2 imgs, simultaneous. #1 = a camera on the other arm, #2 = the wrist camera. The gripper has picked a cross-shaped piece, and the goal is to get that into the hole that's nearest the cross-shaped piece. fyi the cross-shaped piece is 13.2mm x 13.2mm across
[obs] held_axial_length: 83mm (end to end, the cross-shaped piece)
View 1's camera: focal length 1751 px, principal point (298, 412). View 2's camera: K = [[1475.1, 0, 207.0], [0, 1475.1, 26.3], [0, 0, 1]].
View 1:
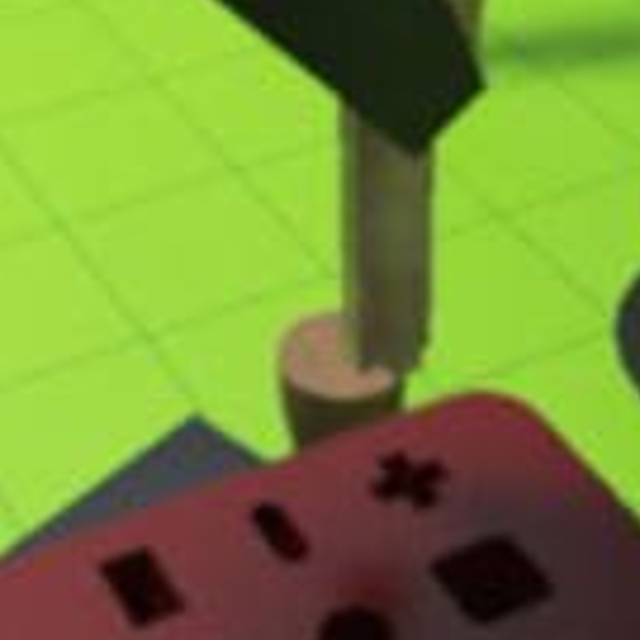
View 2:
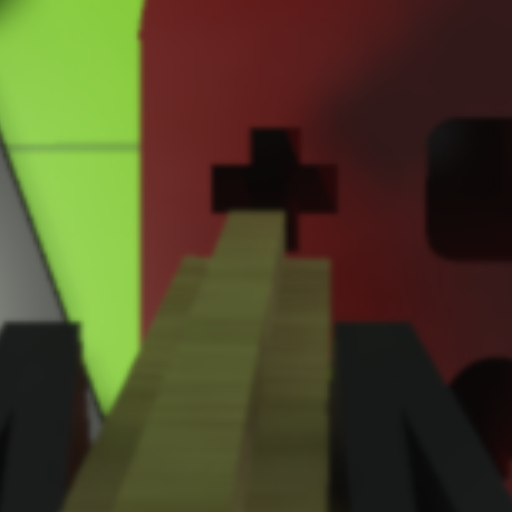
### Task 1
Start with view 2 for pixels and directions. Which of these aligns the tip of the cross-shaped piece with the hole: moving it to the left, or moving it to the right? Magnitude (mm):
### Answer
3 mm right
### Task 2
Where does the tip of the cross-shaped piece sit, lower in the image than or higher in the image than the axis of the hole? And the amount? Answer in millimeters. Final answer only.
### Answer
4 mm lower
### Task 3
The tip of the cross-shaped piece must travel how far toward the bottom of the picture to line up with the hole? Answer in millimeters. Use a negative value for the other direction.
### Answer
-4
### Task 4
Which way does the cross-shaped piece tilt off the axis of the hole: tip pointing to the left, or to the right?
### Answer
Right
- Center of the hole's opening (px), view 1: (410, 480)
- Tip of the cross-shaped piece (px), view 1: (387, 356)
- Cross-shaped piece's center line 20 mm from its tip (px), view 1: (387, 247)
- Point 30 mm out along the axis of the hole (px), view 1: (420, 341)
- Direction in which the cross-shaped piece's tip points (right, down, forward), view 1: [0.03, 0.78, 0.62]
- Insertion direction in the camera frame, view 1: [-0.01, 0.73, 0.68]
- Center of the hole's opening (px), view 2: (274, 189)
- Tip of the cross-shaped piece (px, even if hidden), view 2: (257, 282)
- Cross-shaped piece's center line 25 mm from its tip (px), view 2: (239, 360)
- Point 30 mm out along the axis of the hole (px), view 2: (290, 246)
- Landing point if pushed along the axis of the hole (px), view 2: (249, 226)
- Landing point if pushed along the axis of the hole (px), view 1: (380, 478)
